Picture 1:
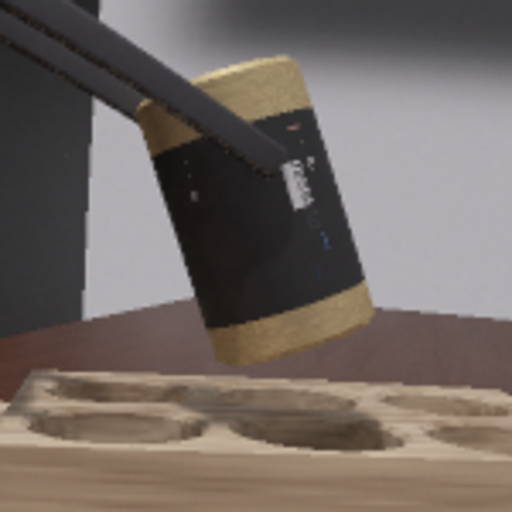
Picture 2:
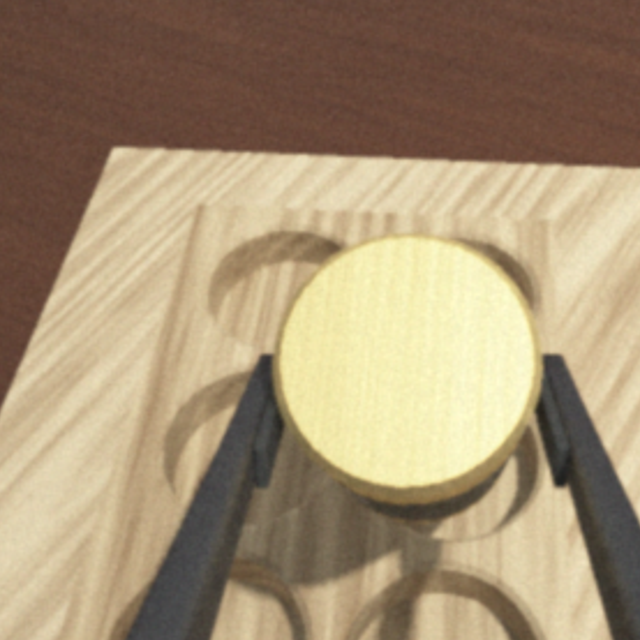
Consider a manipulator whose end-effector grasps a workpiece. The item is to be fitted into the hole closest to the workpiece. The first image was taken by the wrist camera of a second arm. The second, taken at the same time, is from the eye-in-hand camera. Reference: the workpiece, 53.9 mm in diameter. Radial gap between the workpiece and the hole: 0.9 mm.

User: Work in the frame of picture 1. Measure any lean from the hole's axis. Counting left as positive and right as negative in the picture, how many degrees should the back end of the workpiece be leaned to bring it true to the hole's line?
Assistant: -21°

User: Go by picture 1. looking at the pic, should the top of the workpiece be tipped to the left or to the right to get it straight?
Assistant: right

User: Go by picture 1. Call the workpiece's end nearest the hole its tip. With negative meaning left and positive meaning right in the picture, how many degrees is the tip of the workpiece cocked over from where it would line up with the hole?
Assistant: 21°

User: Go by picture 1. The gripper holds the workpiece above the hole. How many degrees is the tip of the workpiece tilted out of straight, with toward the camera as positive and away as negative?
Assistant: -4°

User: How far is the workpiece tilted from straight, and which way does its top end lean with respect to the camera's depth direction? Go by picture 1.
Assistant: 4 degrees, top end toward the camera

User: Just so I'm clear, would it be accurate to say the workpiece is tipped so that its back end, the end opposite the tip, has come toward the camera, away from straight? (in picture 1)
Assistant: Yes

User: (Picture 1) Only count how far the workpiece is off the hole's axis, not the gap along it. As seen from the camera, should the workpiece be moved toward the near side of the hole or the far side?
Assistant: near

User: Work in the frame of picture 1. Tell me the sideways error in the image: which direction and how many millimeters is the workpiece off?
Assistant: Left, 9.4 mm
